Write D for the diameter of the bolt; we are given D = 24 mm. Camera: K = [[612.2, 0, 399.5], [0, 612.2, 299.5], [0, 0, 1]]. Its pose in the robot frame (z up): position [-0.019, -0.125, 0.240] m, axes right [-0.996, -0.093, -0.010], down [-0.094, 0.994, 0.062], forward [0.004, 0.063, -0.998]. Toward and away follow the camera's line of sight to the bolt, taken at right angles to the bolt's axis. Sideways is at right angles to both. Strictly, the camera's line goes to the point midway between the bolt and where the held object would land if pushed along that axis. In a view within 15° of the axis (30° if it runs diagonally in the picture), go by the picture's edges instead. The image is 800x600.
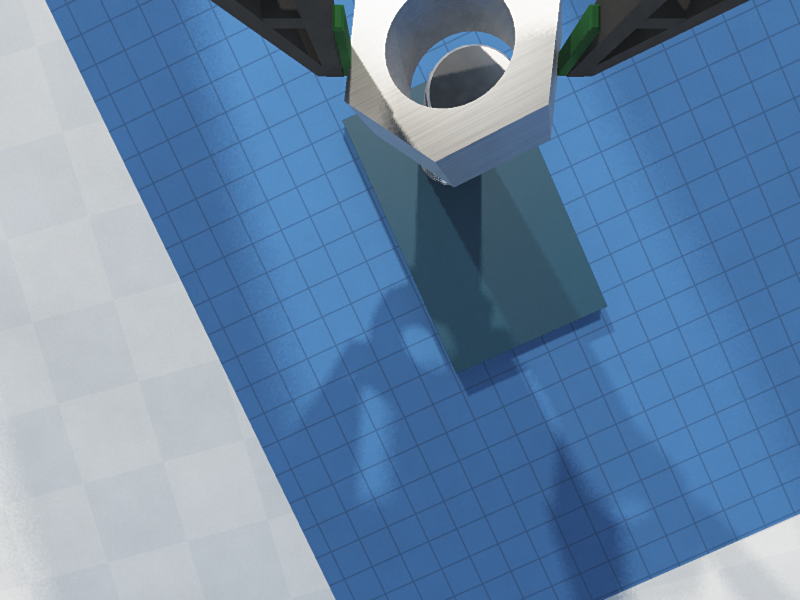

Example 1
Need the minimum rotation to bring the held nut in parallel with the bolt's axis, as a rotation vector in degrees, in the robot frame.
[-5, -15, 0]
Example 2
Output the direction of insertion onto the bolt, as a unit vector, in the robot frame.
[0.00, 0.00, -1.00]
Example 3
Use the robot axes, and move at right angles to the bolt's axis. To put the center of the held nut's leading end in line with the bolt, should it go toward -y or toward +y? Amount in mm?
-y, 2.4 mm
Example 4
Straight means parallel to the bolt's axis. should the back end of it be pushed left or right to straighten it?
right
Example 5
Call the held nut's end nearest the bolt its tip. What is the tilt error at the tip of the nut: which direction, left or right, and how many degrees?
Right, 16°
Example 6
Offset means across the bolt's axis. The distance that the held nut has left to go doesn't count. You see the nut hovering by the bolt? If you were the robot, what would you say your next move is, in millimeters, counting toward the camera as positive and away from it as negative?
-3.2 mm
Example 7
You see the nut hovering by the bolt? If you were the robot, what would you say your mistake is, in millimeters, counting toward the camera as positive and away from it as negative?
+3.2 mm
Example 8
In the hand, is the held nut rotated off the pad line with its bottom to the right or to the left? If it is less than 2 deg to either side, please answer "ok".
Right
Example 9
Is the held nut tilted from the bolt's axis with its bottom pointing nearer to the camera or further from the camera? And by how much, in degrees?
Nearer, 1 deg
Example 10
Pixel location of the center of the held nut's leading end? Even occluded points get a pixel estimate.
(465, 86)
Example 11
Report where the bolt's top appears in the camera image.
(475, 92)
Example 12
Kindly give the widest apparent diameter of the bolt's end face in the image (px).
93 px
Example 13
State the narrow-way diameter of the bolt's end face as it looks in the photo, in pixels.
91 px
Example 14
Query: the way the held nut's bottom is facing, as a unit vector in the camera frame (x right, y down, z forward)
[0.26, 0.06, 0.96]
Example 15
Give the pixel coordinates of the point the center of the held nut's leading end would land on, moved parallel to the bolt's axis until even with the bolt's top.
(460, 101)
